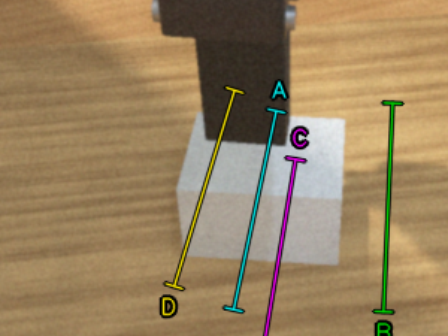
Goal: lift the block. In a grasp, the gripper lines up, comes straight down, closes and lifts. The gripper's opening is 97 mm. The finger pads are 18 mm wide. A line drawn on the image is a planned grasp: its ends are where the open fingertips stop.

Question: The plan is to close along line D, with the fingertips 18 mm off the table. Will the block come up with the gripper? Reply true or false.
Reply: true
